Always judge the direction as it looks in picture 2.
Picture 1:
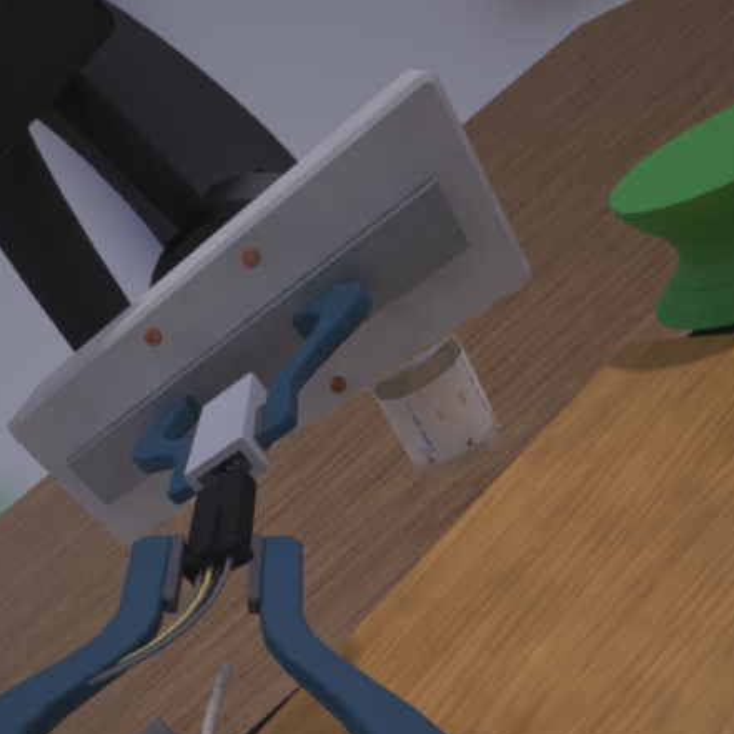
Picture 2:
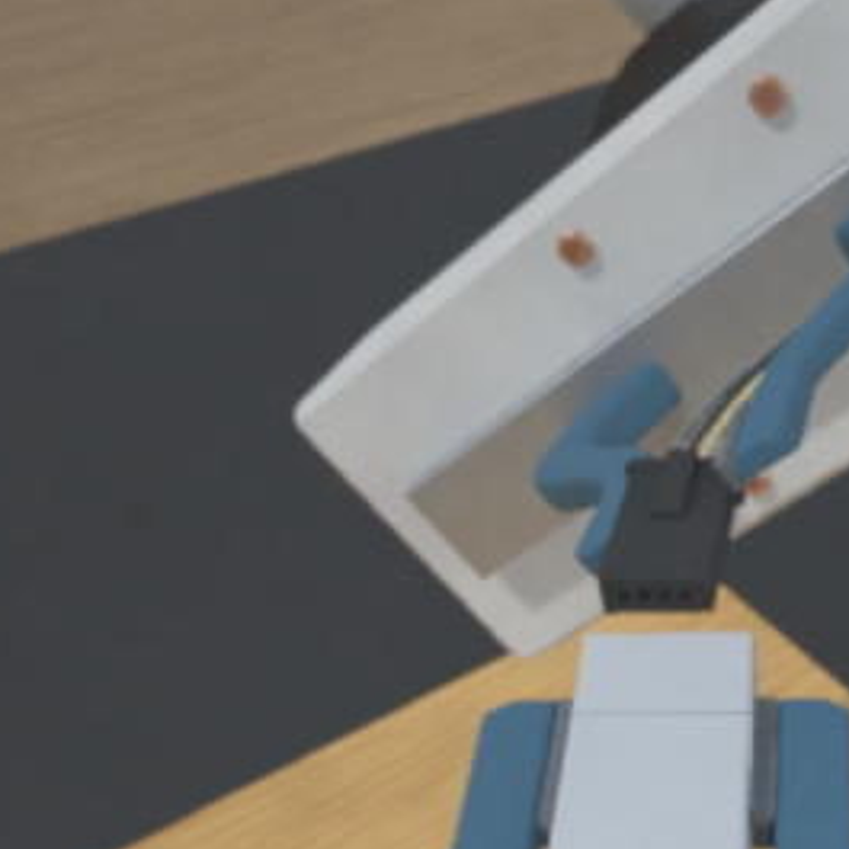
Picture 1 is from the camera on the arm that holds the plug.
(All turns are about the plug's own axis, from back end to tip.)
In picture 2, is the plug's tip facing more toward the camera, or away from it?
toward

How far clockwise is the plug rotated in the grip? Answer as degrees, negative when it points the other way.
32

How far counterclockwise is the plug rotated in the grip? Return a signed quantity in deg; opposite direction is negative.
-32
